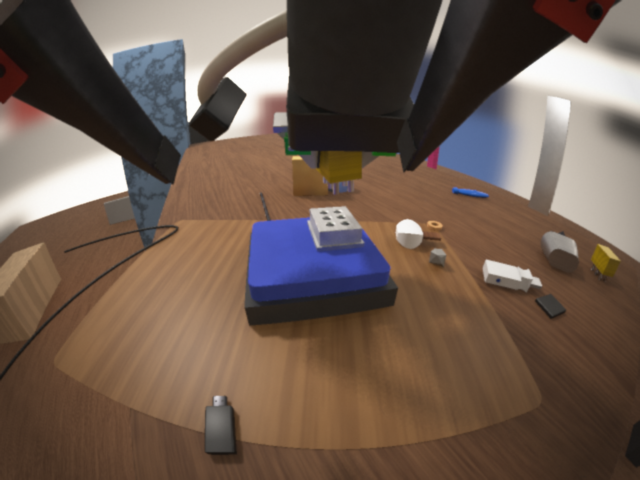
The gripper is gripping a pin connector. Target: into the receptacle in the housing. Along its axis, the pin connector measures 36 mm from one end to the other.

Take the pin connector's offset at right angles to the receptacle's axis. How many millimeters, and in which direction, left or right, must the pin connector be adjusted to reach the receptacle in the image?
2 mm, left

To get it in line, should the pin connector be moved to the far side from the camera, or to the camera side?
To the camera side, 6 mm.

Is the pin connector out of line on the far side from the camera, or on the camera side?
On the far side from the camera, 6 mm.

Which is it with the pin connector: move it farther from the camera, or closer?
Move it closer to the camera, 6 mm.

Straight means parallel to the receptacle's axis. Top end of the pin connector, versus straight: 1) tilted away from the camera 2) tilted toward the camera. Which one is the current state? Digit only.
2

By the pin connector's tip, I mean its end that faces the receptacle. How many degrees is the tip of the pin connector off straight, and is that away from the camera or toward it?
7°, away from the camera

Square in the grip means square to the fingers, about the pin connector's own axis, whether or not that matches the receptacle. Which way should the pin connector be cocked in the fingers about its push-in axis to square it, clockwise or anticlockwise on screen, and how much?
clockwise, 13°

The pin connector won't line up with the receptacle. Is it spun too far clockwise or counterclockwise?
It's spun 6° too far counterclockwise.

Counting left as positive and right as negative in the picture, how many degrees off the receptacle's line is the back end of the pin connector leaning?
4°

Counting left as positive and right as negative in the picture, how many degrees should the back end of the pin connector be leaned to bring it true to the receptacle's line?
-4°

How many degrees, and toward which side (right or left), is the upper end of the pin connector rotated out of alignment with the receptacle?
4° to the left
